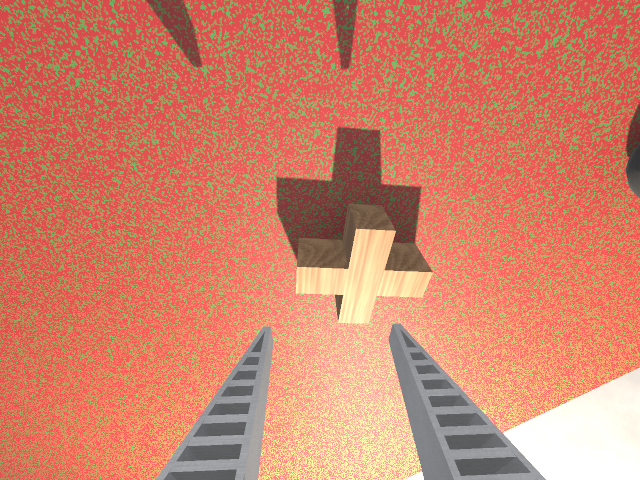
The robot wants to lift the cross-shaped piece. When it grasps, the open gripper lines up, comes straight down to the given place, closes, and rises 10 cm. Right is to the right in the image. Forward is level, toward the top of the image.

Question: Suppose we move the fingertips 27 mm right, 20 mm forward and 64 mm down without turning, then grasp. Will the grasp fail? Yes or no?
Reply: No

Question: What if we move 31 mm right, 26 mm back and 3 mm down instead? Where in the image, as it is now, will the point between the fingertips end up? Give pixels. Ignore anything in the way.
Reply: (383, 355)

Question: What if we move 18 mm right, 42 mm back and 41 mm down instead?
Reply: (350, 319)

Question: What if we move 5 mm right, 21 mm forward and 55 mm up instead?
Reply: (366, 456)

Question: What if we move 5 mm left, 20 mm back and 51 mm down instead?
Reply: (318, 290)

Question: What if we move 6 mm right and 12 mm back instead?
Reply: (341, 346)

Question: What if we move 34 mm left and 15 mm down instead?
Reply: (268, 311)
